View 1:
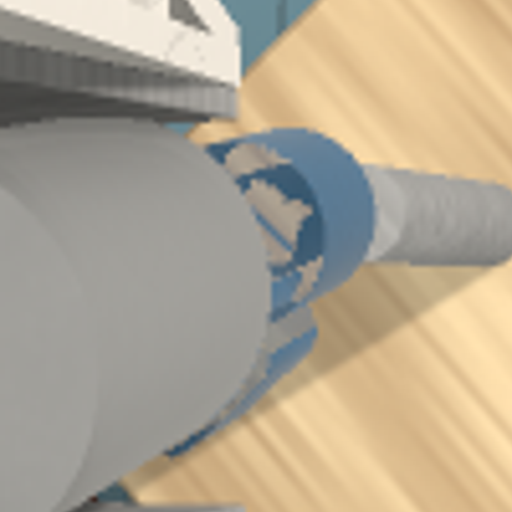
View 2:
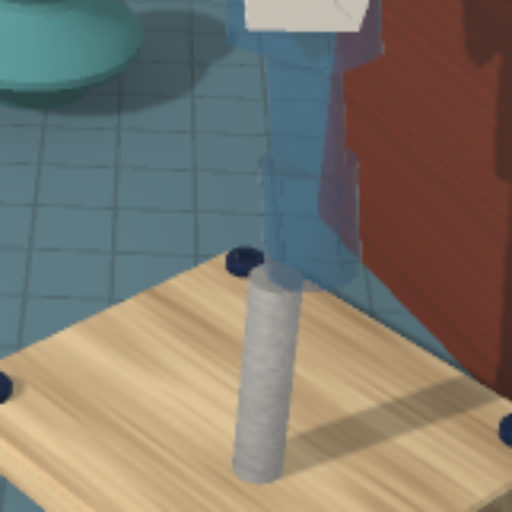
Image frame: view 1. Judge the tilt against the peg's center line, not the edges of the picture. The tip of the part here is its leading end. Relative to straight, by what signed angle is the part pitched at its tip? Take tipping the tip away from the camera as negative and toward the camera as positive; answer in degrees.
-8°

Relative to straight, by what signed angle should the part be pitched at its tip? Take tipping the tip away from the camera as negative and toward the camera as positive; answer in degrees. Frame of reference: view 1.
+8°

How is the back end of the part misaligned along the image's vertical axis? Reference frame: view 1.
Tilted down

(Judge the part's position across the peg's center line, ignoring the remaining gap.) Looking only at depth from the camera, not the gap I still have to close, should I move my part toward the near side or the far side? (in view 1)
Toward the near side.

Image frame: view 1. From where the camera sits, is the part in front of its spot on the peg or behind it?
behind
